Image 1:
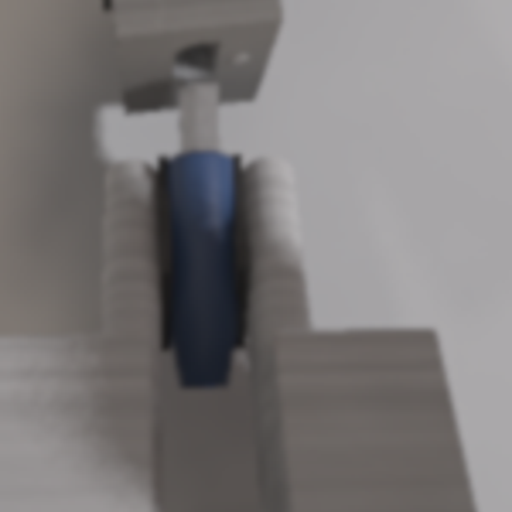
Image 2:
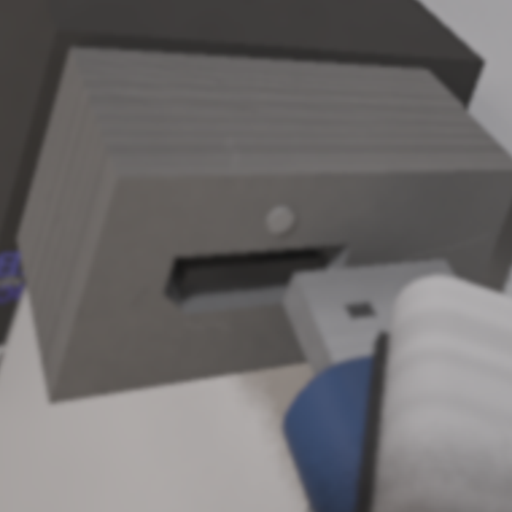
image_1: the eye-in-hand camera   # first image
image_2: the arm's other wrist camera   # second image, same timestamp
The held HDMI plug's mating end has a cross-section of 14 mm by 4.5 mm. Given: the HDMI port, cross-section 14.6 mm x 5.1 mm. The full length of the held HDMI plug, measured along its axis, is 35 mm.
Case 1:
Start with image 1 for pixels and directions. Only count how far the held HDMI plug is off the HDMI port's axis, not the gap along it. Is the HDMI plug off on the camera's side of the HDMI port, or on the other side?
the other side
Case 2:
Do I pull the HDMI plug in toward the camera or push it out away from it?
Pull it in toward the camera, 8 mm.
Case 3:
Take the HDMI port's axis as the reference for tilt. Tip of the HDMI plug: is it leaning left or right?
Right.
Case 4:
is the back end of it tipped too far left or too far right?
left
